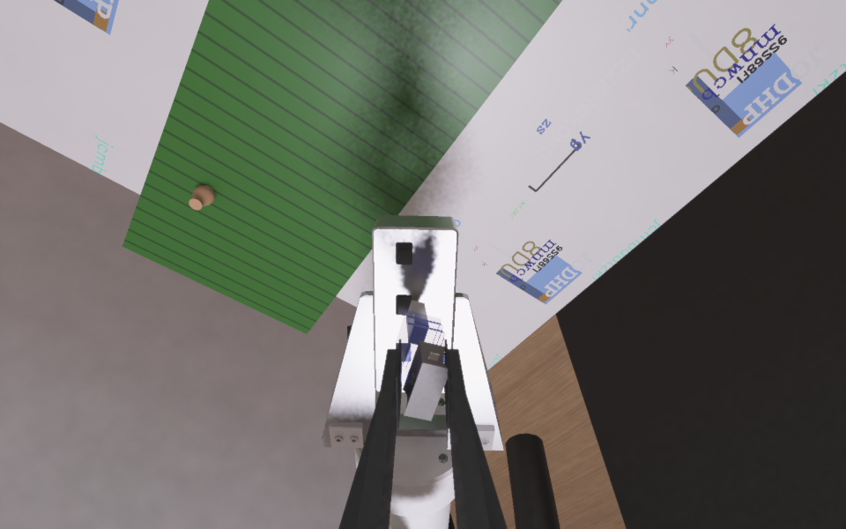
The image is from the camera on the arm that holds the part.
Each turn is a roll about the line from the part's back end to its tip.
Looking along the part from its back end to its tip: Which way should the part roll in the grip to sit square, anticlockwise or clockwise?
anticlockwise
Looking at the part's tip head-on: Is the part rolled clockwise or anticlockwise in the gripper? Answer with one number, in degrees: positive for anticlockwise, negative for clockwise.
17
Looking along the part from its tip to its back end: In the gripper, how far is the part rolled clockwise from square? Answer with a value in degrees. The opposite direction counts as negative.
-17
